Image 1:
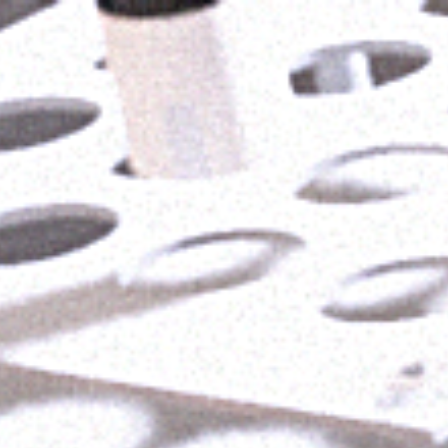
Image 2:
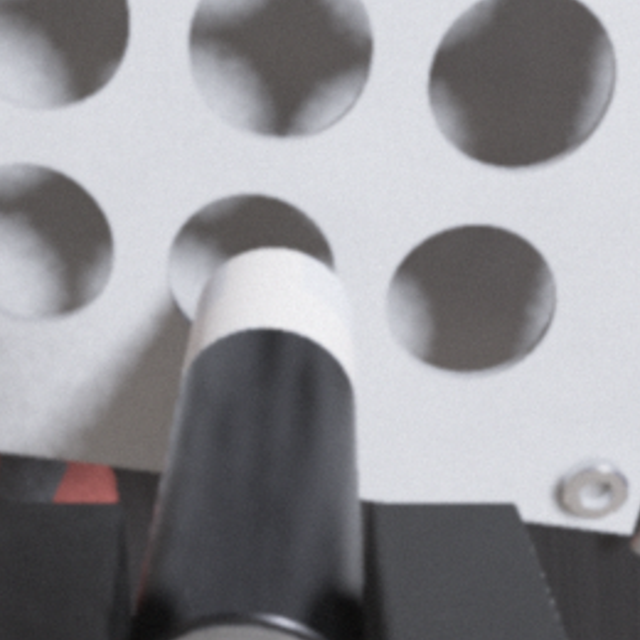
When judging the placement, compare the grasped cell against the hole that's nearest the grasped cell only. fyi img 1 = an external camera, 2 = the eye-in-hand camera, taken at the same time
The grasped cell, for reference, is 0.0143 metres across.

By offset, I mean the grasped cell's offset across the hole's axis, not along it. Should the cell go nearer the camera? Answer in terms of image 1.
No

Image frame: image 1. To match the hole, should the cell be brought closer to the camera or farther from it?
Farther

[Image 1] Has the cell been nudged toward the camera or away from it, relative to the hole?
Toward it

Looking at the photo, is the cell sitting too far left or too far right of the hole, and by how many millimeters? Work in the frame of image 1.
Too far right, 1.9 mm

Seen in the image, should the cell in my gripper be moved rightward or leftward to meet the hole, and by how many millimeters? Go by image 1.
Leftward, 1.9 mm

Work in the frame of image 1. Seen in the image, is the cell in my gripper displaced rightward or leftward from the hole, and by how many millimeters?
Rightward, 1.9 mm
